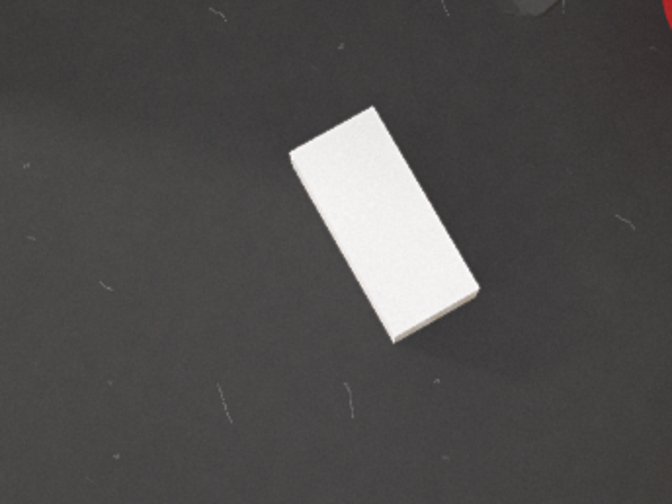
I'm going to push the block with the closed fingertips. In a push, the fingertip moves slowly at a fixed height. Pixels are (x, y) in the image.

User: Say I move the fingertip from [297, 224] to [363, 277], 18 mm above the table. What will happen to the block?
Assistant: It slides, and turns counterclockwise by about 10° (seen from above).

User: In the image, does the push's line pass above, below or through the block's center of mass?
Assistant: Below it

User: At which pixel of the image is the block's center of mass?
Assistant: [383, 225]

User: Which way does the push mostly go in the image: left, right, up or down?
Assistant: right
